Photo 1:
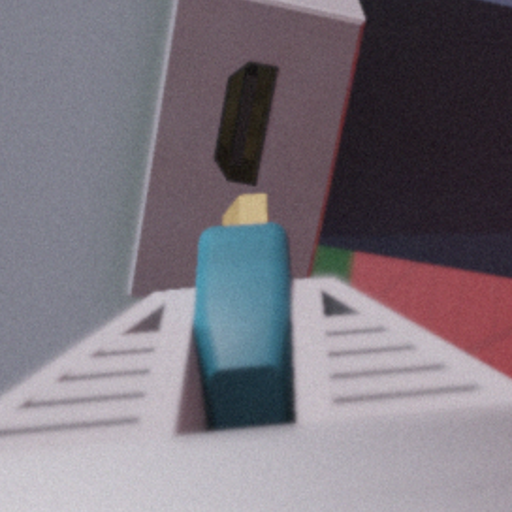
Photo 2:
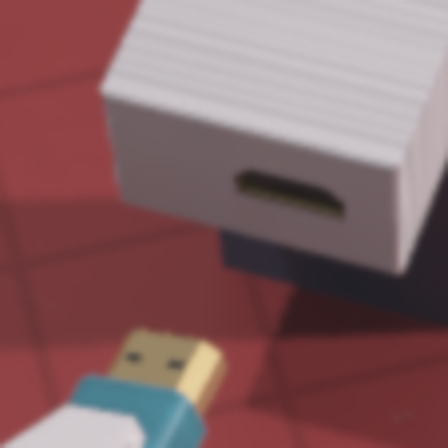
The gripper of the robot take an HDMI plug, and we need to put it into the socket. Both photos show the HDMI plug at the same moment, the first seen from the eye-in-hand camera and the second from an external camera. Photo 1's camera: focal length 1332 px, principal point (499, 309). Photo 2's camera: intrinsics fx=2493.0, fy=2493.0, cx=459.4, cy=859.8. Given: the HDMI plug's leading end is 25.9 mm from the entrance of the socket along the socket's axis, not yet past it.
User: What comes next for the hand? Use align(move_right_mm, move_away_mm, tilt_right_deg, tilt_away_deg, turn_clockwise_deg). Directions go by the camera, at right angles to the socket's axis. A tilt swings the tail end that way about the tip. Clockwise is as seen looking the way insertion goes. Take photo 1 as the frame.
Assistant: align(-0.8, -6.8, 0, -5, 16)
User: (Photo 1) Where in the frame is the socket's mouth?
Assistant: (244, 123)
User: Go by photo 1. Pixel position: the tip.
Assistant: (250, 256)
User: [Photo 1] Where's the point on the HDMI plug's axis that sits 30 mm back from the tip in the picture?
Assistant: (250, 413)
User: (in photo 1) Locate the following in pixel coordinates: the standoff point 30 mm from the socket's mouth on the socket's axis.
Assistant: (242, 207)
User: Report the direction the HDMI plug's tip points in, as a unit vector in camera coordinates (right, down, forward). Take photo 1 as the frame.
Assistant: [-0.16, -0.48, 0.86]
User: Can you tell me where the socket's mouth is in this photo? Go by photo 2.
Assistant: (289, 192)
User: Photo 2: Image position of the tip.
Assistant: (175, 346)
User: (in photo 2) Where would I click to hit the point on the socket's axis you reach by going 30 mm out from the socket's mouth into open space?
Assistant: (211, 376)
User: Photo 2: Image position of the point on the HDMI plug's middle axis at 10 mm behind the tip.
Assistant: (142, 408)
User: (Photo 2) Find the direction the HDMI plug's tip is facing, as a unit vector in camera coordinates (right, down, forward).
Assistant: [0.37, -0.85, 0.37]
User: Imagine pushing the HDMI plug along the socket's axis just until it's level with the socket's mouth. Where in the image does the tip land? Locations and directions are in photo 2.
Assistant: (242, 189)
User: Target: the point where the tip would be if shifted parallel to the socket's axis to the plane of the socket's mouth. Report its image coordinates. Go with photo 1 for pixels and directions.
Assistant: (250, 177)
